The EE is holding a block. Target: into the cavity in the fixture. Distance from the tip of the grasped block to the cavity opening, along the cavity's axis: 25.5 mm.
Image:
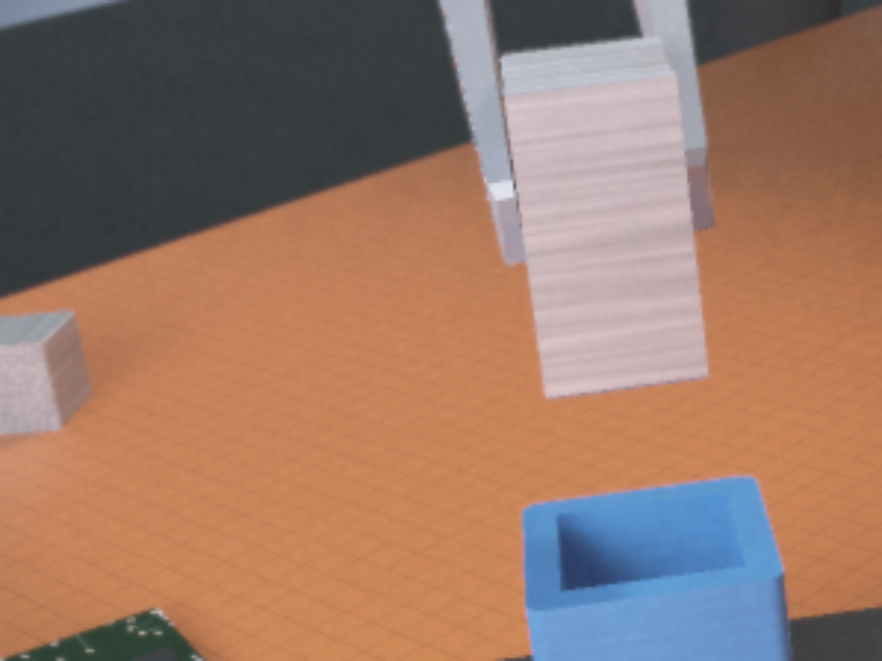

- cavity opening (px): (647, 539)
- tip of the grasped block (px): (621, 361)
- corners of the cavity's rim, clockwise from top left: (555, 514), (725, 491), (745, 566), (561, 591)
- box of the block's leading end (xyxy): [544, 326, 704, 399]
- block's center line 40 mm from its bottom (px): (590, 110)
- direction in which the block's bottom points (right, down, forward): [0.10, 0.93, 0.35]
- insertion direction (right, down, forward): [0.10, 0.94, 0.34]
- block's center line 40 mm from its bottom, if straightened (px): (590, 109)
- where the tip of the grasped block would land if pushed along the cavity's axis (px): (640, 511)

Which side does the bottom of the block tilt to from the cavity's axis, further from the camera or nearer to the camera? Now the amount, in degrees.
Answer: further, 1 degree

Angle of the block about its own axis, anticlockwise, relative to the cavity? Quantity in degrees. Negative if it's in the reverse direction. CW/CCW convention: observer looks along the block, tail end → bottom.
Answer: 1

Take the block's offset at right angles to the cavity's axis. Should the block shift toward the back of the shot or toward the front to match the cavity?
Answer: Toward the front

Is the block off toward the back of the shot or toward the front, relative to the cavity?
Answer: Toward the back
